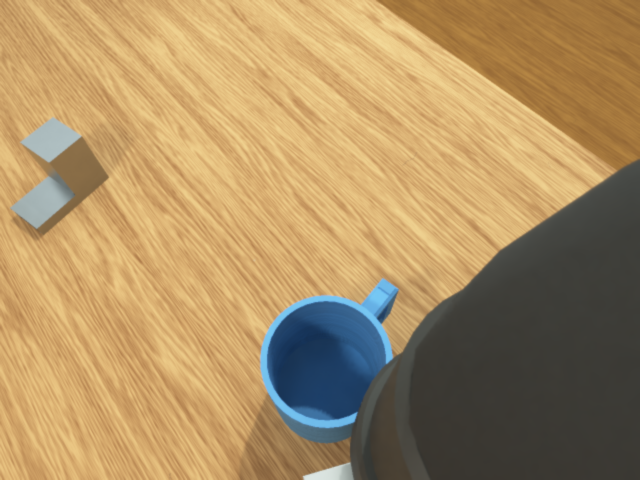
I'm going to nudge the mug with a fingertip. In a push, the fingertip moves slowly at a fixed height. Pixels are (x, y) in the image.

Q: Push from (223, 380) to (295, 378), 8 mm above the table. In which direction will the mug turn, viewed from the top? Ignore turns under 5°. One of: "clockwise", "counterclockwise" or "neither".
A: neither
